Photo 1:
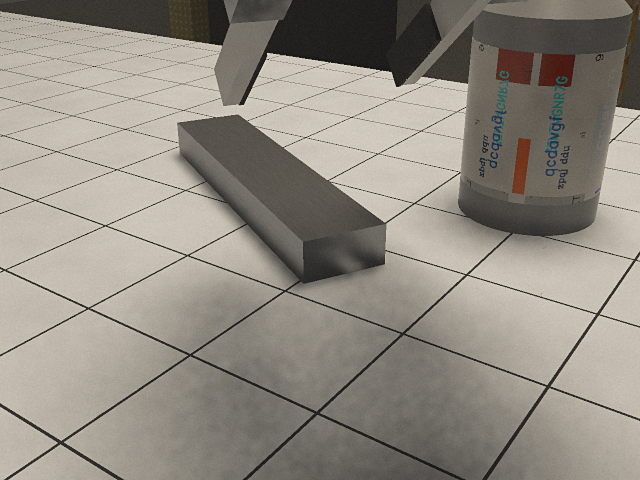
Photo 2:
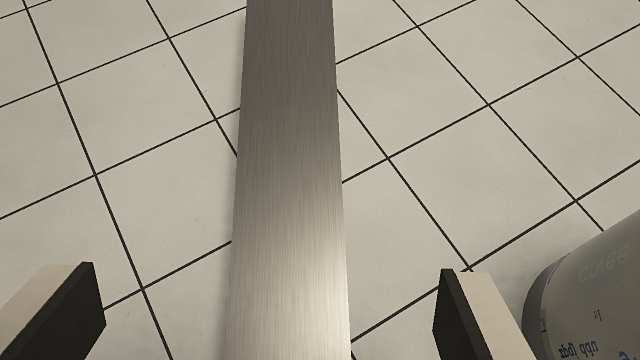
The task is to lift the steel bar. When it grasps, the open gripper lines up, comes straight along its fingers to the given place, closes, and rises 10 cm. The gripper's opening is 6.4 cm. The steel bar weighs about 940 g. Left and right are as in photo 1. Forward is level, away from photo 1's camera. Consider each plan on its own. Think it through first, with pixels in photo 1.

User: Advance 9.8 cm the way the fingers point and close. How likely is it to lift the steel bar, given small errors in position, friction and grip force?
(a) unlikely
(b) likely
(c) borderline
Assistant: Open fingertips: [198, 177] and [317, 159]
Their height above the table: 1.2 cm
Way in: clear.
The fingers overlap it by 2.0 cm from their tips.
Width at the pads: 3.7 cm
Once gripped, the pads press on it head-on.
Weight: about 940 g
Center of mass: [264, 182]
The pads can hold that.
Answer: b

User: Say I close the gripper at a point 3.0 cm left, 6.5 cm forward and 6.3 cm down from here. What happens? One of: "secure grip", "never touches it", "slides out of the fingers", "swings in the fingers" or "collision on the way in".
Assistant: Open fingertips: [197, 181] and [316, 162]
Their height above the table: 1.2 cm
Way in: clear.
The fingers overlap it by 2.0 cm from their tips.
Width at the pads: 3.8 cm
Once gripped, the pads press on it head-on.
Weight: about 940 g
Center of mass: [264, 182]
The pads can hold that.
Answer: secure grip

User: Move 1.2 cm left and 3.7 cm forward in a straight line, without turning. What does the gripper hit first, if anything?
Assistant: Path of the gripper's tip: [317, 78] to [290, 57]
Height above the table: 7.5 cm to 7.5 cm
Nothing is in the way.
Answer: Nothing
